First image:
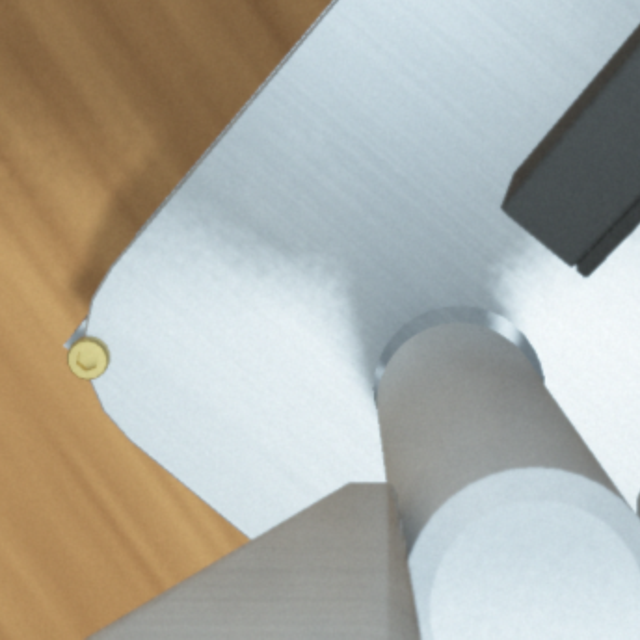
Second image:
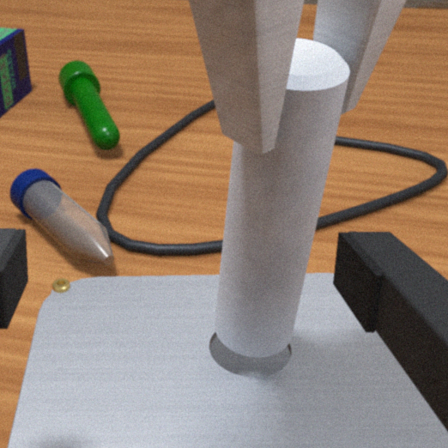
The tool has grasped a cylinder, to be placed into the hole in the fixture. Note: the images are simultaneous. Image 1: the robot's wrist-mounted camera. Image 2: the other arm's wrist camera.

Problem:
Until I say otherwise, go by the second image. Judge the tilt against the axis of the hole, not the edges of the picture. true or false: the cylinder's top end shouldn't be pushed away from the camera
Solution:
false

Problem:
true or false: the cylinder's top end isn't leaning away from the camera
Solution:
true

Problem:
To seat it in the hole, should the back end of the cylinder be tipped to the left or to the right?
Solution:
left

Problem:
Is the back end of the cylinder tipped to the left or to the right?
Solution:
right
